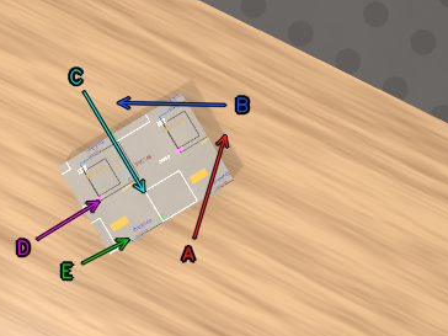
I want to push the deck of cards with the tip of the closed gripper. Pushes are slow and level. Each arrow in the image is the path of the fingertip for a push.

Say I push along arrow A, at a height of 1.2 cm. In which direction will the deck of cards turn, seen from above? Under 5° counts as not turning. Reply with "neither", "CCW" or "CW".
CCW
